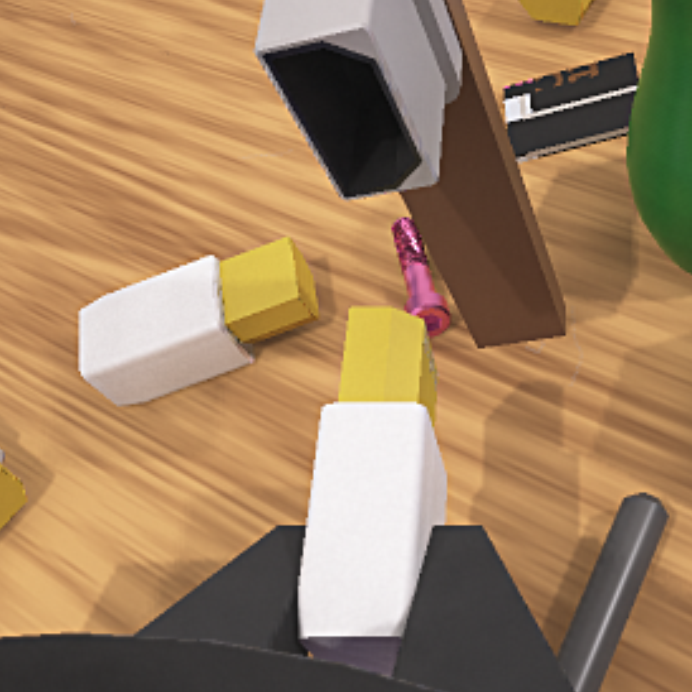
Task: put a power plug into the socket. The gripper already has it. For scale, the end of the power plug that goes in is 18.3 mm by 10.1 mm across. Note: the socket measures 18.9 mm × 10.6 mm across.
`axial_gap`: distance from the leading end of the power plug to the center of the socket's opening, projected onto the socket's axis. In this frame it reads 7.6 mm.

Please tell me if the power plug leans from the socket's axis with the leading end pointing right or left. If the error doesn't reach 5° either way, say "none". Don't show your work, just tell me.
none
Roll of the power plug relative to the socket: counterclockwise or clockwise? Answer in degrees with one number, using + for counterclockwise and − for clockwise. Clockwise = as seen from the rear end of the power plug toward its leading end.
-11.8
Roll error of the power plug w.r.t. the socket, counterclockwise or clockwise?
clockwise
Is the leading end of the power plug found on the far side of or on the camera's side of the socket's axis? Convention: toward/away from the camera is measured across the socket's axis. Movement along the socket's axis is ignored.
far side
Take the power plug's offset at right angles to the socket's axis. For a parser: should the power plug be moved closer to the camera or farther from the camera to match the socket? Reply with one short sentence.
It should be moved closer to the camera.
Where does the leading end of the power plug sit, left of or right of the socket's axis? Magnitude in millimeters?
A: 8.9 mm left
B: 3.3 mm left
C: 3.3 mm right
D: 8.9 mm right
D
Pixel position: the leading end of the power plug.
(398, 347)
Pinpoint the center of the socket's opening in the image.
(353, 123)
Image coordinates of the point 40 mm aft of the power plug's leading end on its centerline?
(375, 592)
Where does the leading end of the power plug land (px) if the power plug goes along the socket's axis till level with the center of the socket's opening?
(401, 307)
